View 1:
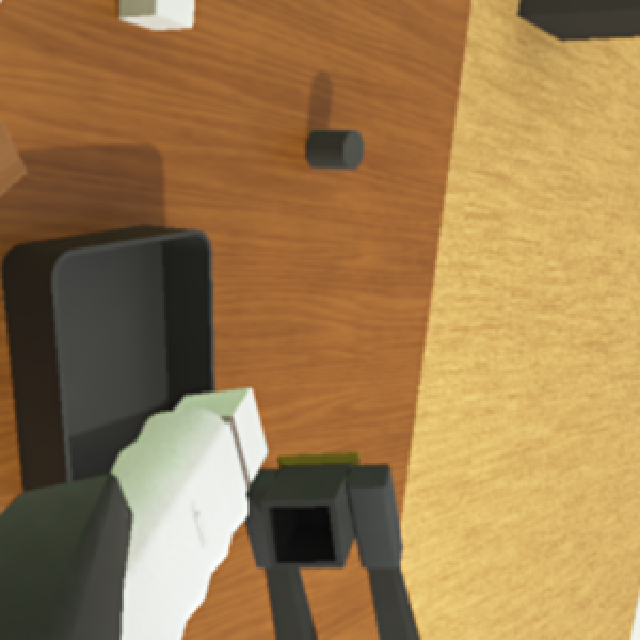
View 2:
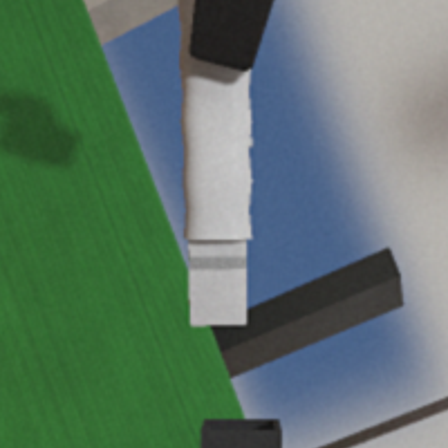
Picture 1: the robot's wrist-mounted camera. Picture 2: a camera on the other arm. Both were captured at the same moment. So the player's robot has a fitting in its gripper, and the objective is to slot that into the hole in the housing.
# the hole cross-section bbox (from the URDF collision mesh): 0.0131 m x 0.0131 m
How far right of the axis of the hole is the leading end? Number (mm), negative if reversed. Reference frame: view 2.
-5.1
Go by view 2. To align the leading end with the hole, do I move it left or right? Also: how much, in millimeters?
right, 5.1 mm
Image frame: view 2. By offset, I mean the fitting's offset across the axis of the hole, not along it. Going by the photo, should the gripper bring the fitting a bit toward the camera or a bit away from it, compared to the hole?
A bit toward the camera, 32.4 mm.
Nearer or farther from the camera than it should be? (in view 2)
farther
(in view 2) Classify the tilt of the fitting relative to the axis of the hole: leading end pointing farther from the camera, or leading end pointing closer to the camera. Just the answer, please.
farther
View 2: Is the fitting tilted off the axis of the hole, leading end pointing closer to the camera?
no
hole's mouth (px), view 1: (302, 534)
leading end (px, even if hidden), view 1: (227, 422)
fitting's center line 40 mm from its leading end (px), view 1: (152, 537)
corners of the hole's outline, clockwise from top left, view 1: (268, 507), (328, 505), (336, 562), (276, 562)
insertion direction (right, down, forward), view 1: [0.28, -0.35, 0.89]
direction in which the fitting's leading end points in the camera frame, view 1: [0.27, -0.44, 0.86]
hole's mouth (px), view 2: (241, 424)
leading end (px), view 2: (217, 321)
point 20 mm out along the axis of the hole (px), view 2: (241, 324)
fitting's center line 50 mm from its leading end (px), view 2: (214, 88)
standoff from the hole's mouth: 19.3 mm
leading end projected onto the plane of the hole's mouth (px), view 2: (218, 403)
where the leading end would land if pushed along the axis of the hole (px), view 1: (254, 390)
